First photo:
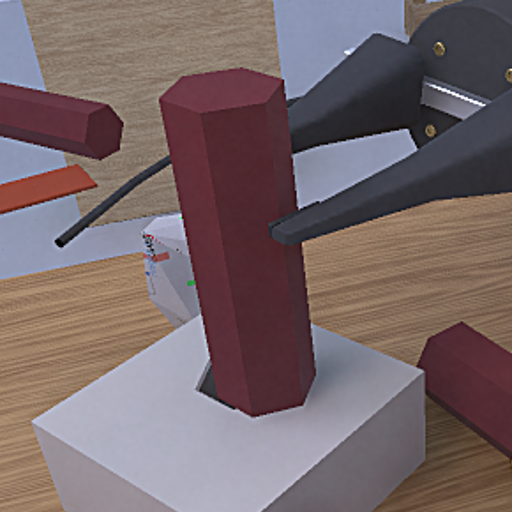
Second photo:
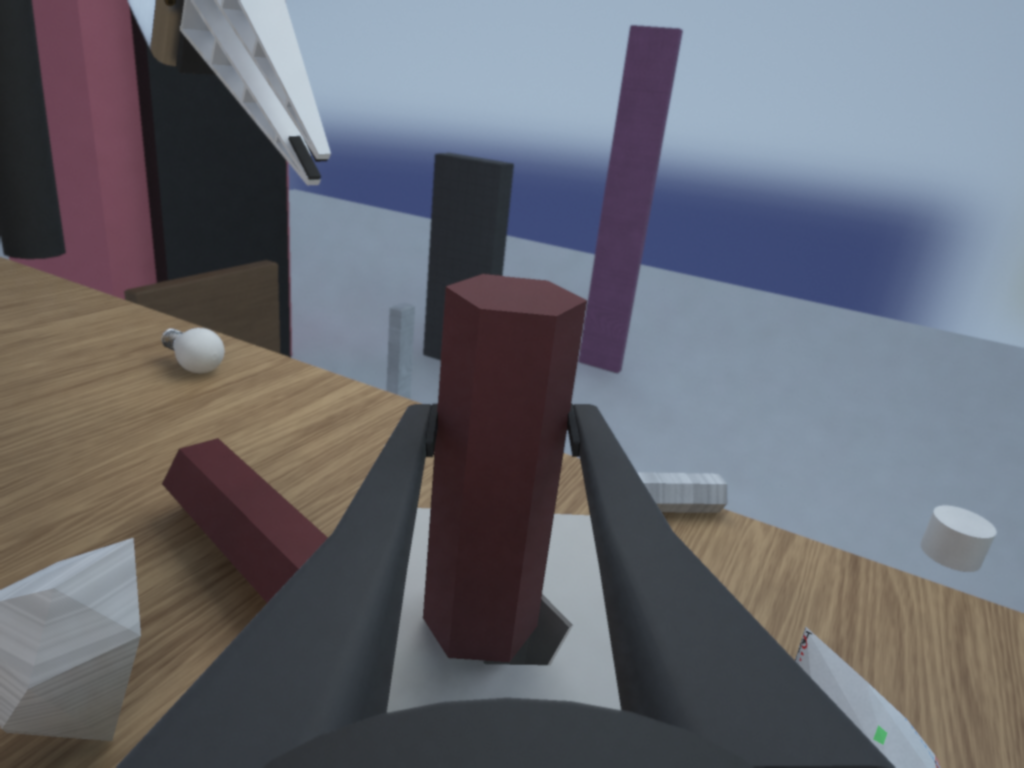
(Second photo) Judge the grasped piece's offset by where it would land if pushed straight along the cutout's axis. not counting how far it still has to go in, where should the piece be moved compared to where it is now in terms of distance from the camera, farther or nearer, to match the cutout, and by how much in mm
farther, 1 mm
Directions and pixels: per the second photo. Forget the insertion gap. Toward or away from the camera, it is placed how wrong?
Too much toward the camera
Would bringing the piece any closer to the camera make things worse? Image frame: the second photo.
Yes
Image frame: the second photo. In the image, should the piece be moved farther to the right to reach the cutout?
Yes
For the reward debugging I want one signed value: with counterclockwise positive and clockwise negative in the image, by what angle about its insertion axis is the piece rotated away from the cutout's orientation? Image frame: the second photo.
-4°
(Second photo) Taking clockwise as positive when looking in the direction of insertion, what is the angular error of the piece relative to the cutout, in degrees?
4°
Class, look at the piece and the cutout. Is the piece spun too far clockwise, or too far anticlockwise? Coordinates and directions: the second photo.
clockwise
